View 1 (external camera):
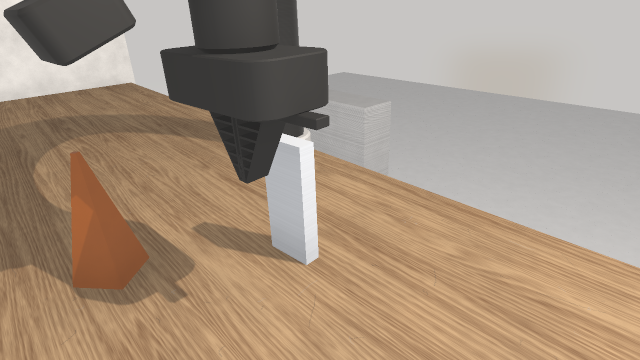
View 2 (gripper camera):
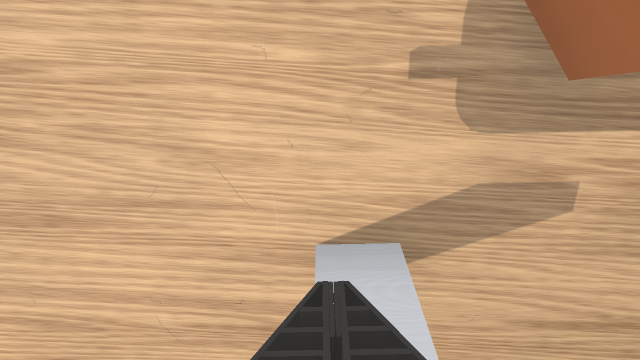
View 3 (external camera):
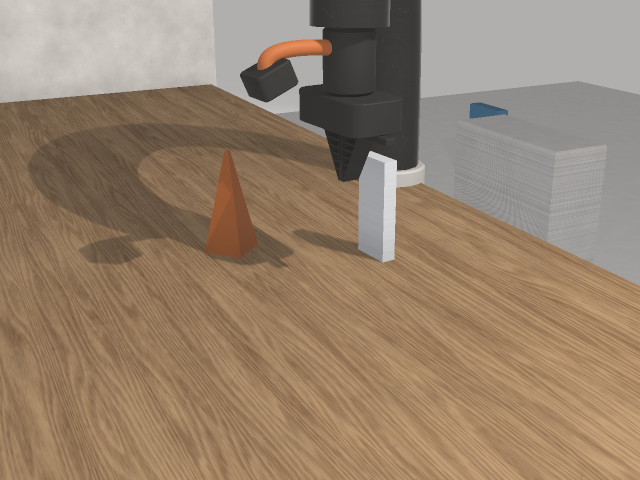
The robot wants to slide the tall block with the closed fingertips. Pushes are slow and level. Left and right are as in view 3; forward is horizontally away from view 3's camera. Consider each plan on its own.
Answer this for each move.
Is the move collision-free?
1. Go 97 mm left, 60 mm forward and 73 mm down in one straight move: No.
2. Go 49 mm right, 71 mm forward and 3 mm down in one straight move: No.
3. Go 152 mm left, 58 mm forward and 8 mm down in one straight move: No.
